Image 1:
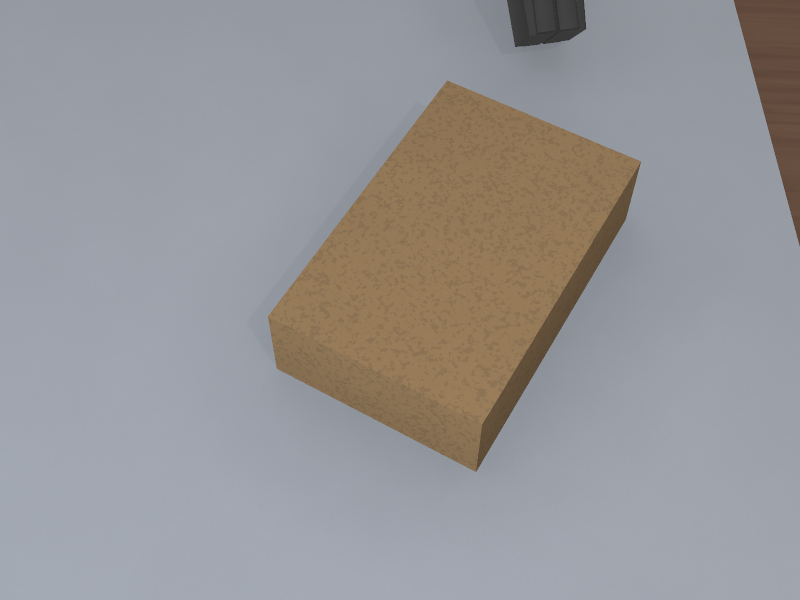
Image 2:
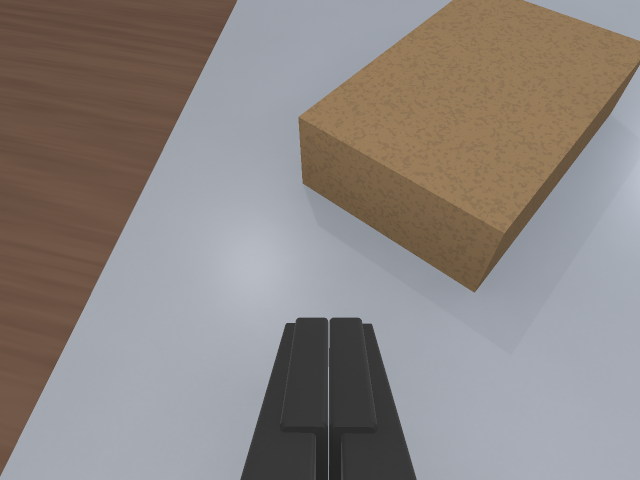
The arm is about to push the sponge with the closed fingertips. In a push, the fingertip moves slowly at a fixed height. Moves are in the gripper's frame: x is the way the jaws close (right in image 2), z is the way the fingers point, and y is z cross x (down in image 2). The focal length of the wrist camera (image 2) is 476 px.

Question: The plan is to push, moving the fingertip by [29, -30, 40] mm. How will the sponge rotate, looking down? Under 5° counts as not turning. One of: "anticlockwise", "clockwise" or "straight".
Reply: straight

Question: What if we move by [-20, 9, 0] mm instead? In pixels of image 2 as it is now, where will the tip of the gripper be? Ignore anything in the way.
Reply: [234, 406]

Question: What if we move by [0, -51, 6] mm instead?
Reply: [329, 117]

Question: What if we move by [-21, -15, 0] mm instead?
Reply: [225, 305]
